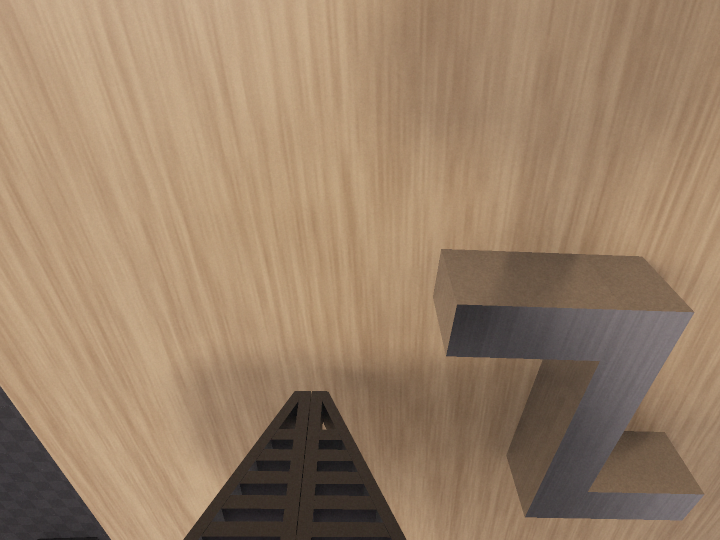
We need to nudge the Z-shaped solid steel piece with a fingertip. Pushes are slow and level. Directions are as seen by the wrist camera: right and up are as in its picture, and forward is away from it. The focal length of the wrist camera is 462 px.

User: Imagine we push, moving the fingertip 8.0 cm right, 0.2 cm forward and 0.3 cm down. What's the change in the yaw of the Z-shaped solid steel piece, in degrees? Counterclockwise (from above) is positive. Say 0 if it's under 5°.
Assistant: 0

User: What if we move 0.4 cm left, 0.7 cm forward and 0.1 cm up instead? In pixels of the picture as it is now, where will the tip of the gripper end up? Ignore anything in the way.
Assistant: [300, 391]
